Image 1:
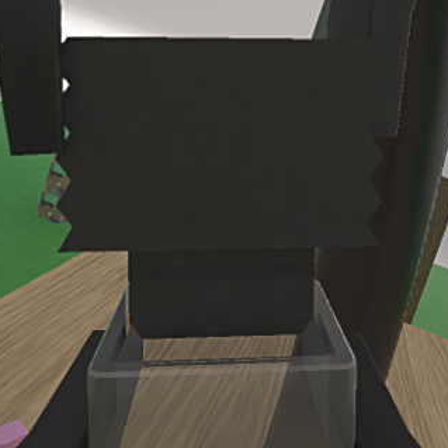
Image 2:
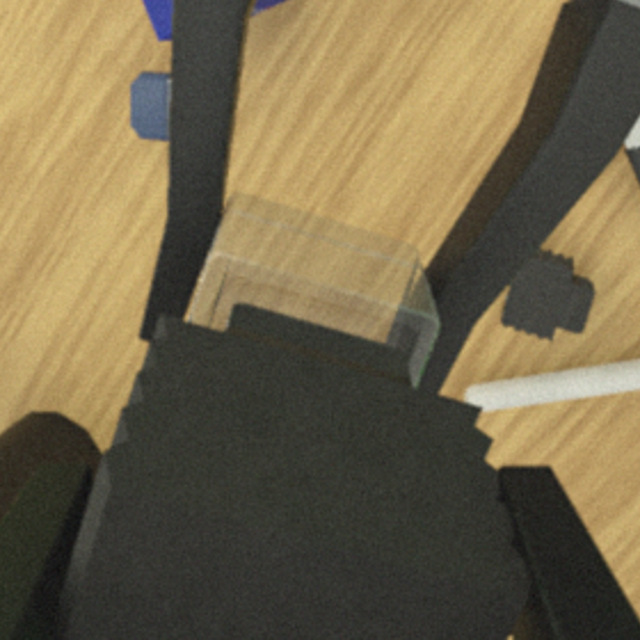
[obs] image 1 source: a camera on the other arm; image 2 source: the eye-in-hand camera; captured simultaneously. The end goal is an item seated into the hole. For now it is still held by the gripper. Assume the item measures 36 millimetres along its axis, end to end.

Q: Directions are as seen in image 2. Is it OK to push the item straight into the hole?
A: Yes. It's lined up and straight, so slide it straight in.

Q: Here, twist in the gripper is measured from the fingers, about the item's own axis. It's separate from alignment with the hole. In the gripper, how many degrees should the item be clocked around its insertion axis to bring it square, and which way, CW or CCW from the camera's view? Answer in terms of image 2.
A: 17.8° CCW

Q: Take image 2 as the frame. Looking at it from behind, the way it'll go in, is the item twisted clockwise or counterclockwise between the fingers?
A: clockwise
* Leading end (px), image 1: (222, 310)
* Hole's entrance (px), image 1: (224, 315)
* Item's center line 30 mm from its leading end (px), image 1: (222, 89)
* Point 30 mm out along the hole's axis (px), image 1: (224, 97)
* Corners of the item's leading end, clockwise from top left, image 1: (157, 289), (286, 286), (300, 334), (142, 339)
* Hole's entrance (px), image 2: (299, 365)
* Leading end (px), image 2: (302, 368)
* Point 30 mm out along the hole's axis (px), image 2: (290, 557)
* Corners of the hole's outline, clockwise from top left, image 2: (225, 276), (415, 332), (369, 449), (186, 398)
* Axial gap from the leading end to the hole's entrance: 1.0 mm
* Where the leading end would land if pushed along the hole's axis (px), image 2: (302, 363)
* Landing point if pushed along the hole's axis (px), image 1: (222, 317)
